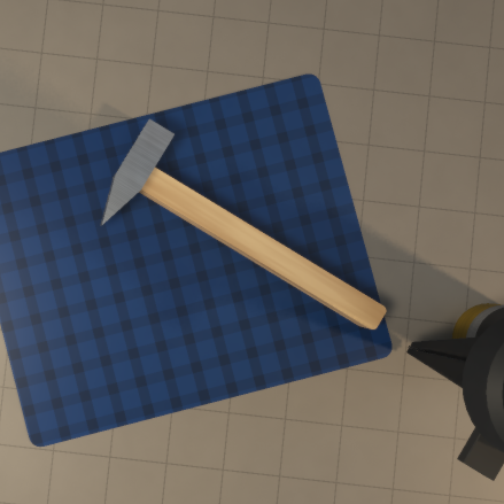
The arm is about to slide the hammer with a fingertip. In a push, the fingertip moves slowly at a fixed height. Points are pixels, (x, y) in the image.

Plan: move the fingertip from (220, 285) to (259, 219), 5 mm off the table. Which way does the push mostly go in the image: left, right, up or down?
up

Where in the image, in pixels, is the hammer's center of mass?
(152, 178)

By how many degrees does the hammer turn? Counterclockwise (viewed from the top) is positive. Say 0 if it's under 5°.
21
